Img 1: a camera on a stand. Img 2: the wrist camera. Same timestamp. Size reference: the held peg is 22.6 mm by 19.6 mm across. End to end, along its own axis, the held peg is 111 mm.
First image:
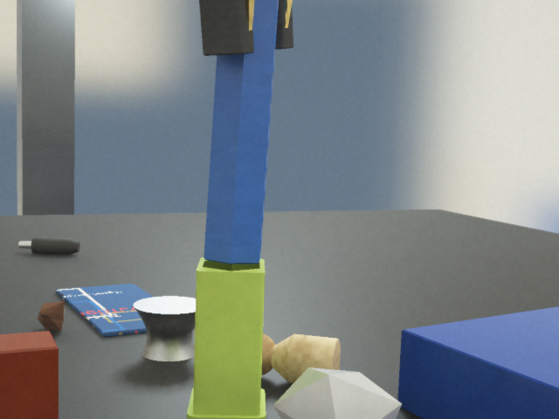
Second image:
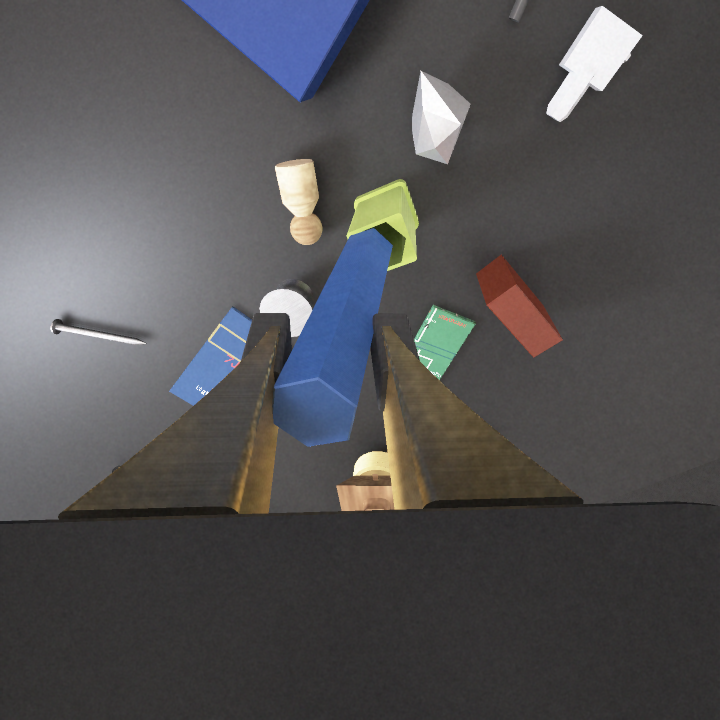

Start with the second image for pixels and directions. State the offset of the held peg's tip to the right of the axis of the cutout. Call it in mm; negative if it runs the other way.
-5.4

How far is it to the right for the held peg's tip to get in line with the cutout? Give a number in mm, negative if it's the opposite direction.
+5.4

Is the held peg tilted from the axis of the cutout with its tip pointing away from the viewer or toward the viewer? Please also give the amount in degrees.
0.8° away

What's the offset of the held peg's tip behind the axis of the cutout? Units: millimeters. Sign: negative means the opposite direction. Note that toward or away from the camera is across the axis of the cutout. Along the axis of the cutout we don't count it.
+3.1

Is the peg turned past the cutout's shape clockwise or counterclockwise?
clockwise

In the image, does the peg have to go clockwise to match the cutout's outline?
No.
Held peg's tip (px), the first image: [232, 259]
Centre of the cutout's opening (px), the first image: [231, 264]
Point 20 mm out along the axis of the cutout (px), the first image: [233, 208]
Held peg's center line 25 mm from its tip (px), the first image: [237, 190]
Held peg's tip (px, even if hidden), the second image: [369, 252]
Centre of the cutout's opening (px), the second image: [382, 247]
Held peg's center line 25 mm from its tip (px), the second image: [361, 273]
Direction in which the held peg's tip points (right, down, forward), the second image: [0.14, -0.56, 0.82]
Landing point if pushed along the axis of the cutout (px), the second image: [369, 251]
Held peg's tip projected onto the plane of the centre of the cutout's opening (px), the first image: [232, 261]
